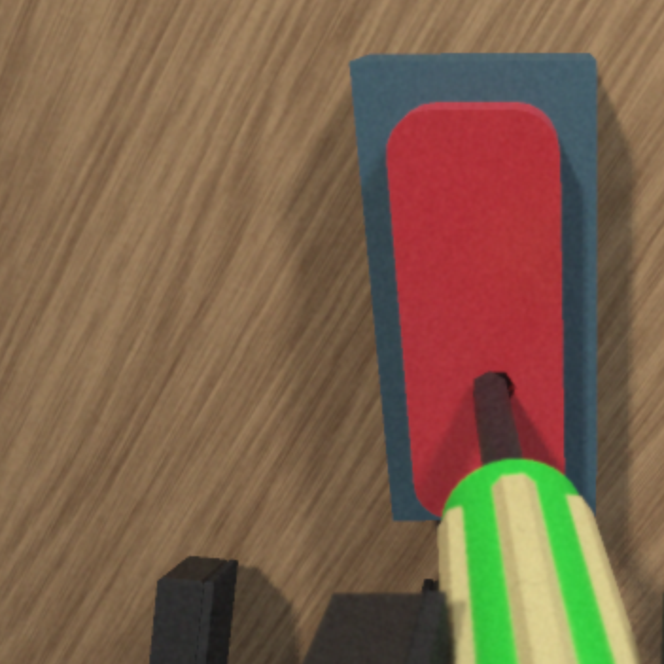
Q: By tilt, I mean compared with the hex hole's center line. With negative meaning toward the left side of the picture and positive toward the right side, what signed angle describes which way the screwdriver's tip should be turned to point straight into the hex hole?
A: +6.6°

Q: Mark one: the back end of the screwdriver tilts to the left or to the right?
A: right

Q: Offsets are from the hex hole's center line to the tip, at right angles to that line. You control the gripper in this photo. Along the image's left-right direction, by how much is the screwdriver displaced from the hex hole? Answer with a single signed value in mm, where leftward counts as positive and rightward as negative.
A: +1.6 mm

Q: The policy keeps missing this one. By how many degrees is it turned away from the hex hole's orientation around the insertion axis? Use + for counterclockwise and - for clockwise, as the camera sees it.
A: 24.0°
